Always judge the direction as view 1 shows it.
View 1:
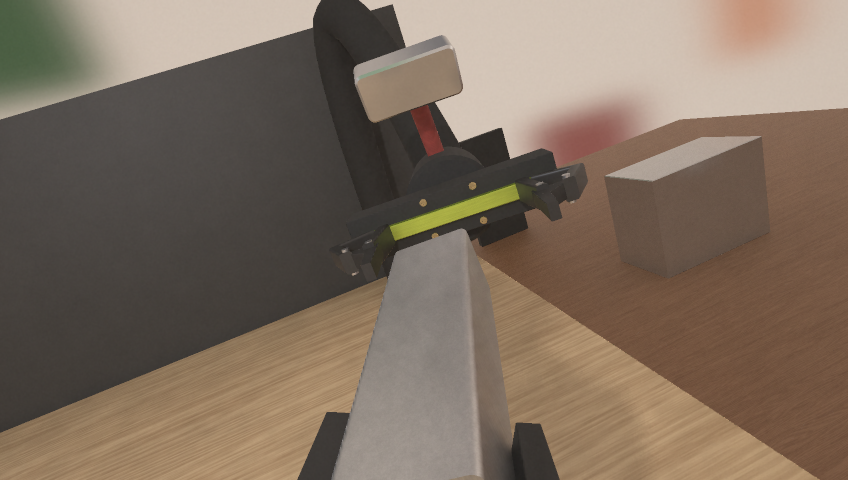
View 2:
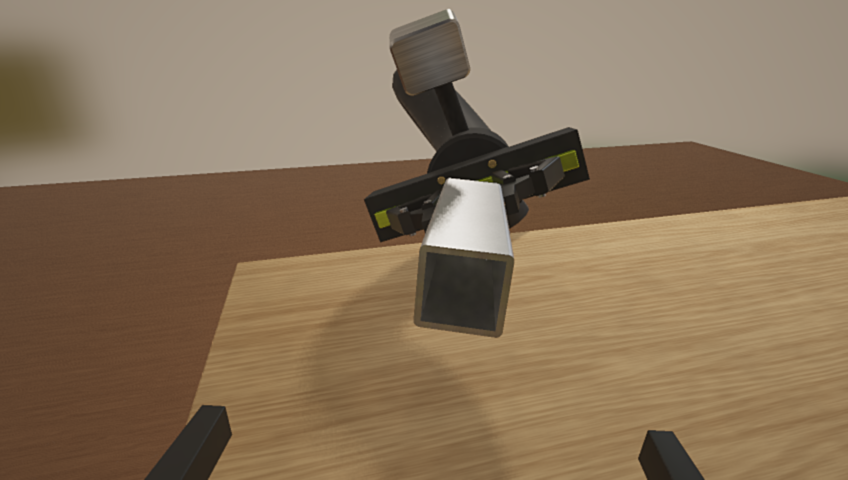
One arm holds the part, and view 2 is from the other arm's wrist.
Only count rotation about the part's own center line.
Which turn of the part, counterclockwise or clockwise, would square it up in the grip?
clockwise
